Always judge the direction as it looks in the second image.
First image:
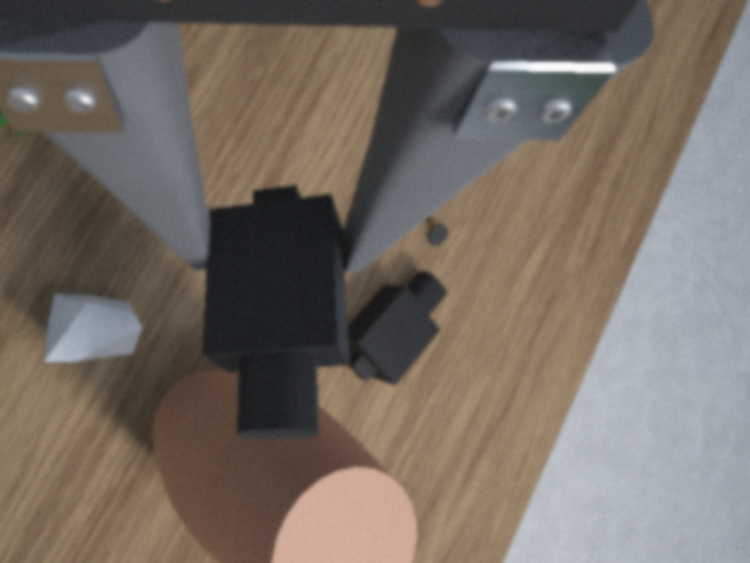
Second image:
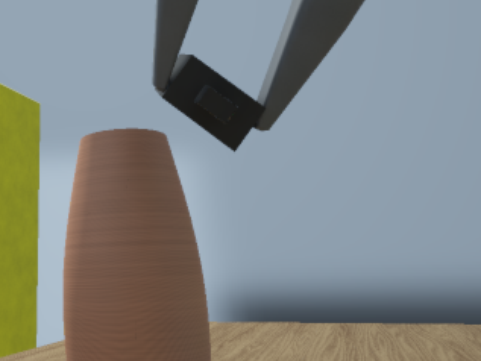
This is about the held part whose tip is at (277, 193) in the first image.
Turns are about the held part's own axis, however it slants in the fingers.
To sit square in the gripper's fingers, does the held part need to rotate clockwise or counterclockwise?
Counterclockwise
